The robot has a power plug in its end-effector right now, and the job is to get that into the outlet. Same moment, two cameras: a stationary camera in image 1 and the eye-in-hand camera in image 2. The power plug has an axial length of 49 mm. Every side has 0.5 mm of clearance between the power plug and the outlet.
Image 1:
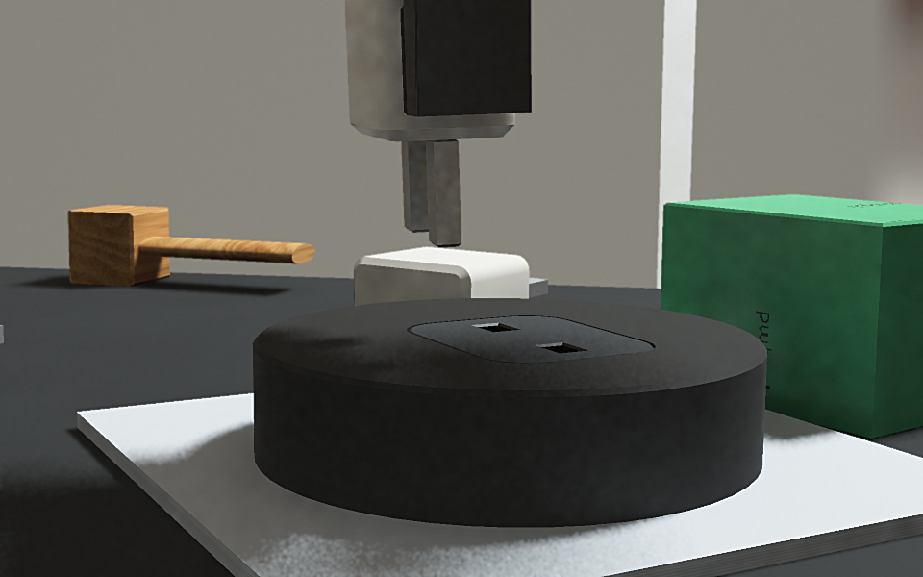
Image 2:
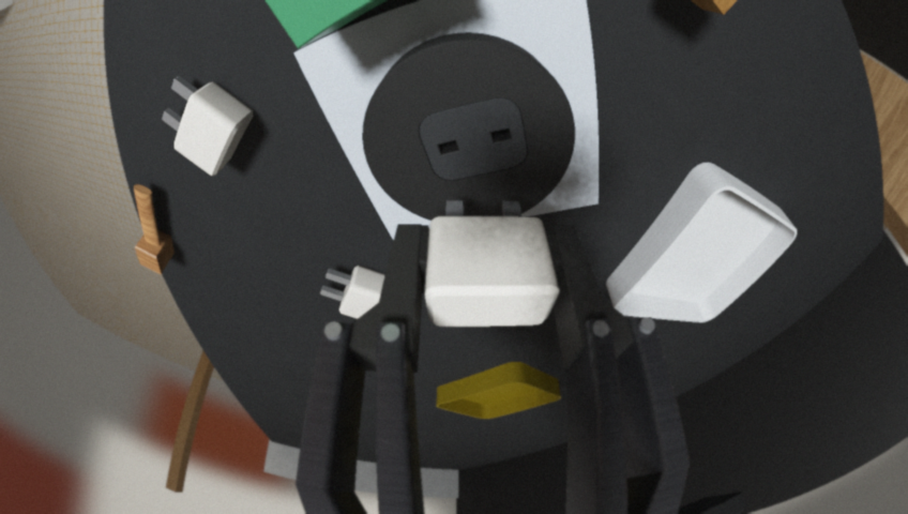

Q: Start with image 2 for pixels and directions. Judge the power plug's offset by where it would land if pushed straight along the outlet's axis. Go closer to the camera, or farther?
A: Closer.

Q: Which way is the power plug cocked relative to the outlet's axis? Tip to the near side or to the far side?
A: Near side

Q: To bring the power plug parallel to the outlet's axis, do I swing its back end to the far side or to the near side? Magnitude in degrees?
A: 2° to the near side

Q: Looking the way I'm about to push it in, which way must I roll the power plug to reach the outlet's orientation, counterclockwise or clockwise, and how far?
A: Counterclockwise, 16°.

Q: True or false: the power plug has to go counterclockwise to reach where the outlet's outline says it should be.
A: True.

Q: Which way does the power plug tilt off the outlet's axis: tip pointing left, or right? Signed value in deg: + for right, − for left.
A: 0
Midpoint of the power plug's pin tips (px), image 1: [431, 237]
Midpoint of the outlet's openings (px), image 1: [527, 337]
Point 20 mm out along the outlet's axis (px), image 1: [529, 223]
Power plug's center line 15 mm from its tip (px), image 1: [428, 148]
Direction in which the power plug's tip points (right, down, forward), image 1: [0.03, 0.99, 0.16]
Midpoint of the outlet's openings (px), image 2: [474, 141]
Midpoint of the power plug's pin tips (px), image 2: [482, 203]
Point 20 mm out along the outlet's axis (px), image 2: [477, 167]
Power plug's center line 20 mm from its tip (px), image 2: [485, 241]
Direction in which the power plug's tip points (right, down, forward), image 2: [0.00, -0.77, 0.64]
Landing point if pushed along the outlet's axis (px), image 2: [479, 178]
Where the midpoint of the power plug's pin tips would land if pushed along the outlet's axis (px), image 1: [430, 343]

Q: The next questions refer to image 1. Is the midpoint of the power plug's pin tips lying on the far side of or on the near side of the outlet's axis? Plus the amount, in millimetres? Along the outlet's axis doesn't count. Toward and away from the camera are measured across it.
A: 7 mm to the near side

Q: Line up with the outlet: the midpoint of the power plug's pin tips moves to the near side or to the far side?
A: Far side
